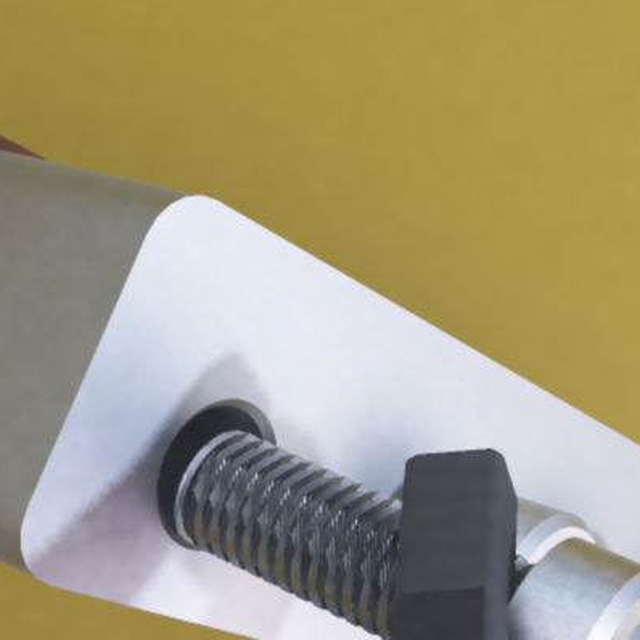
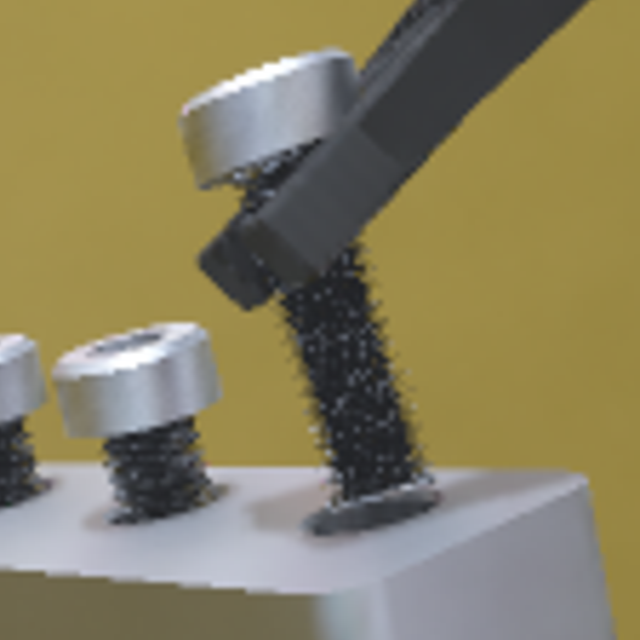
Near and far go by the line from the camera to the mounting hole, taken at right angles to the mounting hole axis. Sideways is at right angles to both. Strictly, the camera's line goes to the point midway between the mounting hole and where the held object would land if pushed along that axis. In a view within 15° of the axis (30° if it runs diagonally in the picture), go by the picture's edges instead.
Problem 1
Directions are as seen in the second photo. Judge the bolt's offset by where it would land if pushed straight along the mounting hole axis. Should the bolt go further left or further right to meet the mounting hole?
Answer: left
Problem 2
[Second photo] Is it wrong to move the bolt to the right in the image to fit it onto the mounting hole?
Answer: Yes
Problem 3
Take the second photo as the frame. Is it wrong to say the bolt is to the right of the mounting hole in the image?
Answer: No
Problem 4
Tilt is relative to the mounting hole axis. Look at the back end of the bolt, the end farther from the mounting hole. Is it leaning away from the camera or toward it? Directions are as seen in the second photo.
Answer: Away
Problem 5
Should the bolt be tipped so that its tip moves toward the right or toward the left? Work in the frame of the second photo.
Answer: Its tip should move toward the left.
